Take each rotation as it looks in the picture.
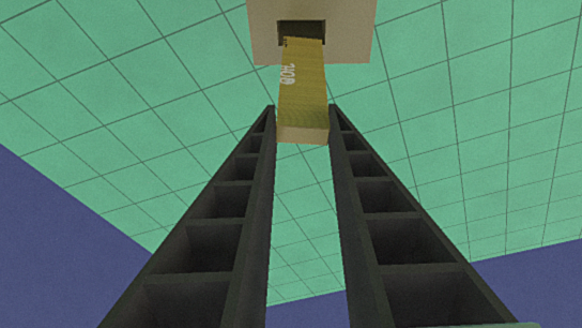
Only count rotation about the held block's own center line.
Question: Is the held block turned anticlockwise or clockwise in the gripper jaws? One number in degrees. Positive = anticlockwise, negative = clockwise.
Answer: -6
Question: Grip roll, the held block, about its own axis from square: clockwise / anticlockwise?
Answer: clockwise
